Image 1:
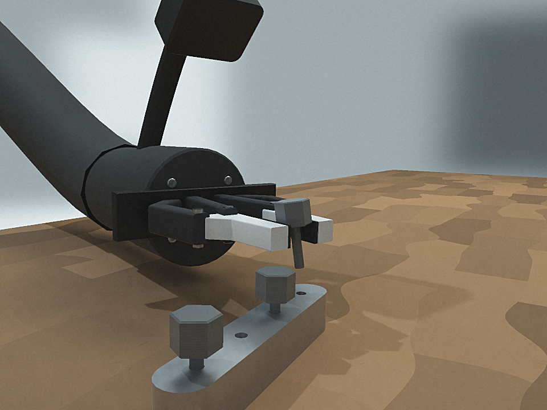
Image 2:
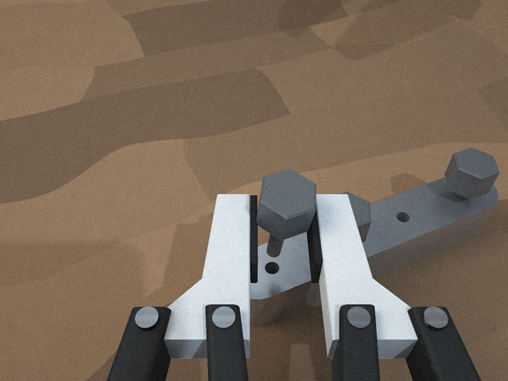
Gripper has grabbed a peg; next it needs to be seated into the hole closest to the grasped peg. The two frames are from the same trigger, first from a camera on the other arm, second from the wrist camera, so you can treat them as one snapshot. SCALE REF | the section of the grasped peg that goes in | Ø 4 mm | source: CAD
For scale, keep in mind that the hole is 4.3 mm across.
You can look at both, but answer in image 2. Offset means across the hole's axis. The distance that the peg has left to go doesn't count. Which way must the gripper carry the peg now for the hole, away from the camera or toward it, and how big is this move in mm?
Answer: Away from the camera, 1.4 mm.
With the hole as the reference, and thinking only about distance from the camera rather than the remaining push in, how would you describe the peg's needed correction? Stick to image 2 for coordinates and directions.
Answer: Further from the camera
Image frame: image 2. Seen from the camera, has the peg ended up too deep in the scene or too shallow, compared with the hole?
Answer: Too shallow
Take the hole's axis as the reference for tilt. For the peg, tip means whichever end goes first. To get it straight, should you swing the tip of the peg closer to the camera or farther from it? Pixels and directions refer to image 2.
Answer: closer
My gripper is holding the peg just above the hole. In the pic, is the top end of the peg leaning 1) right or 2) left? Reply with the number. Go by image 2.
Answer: 1
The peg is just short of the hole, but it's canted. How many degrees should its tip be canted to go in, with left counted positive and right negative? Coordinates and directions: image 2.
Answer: -6°
